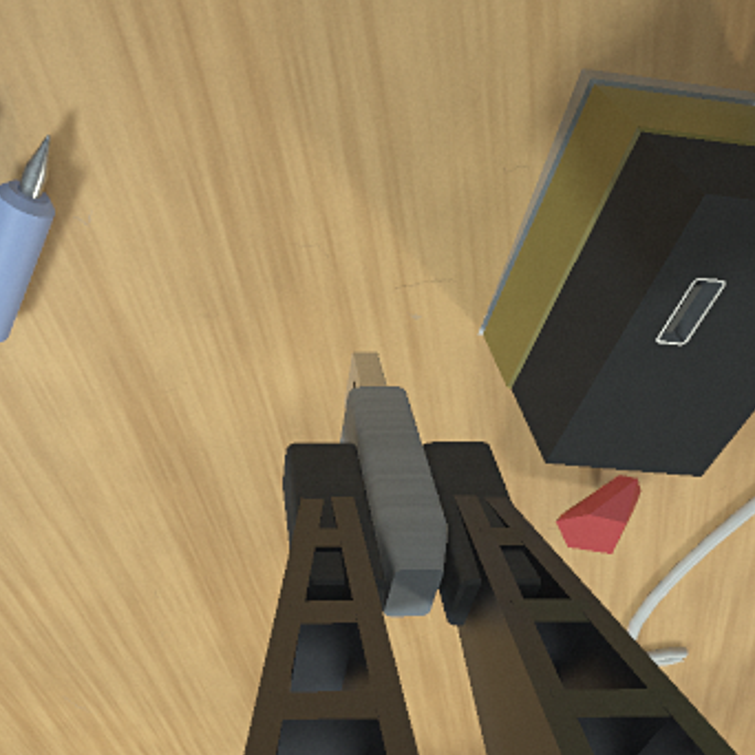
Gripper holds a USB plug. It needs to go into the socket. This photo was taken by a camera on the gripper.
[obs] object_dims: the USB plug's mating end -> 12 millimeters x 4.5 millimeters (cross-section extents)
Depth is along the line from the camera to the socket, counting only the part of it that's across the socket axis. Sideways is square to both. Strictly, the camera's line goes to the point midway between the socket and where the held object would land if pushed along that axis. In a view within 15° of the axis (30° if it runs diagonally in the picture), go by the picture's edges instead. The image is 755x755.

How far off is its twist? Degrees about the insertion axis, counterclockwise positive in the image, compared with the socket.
+7.0
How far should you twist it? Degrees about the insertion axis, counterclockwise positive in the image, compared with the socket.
-7.0
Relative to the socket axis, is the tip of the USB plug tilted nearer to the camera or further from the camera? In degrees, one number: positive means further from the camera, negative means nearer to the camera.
0.0
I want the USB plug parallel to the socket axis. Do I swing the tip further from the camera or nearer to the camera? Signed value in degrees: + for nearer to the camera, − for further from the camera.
0.0
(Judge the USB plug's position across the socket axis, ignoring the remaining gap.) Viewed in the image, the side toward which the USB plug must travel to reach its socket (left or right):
Right
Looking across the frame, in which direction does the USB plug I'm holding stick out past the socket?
To the left.
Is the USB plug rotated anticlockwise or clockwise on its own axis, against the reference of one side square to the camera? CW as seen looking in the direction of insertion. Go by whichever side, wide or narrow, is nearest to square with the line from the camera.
Clockwise
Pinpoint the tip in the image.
(360, 378)
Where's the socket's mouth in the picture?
(689, 312)
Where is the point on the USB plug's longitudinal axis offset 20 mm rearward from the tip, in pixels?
(378, 453)
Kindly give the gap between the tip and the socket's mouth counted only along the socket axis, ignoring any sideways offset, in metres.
0.0070
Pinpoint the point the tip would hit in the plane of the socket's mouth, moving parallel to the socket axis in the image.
(354, 355)
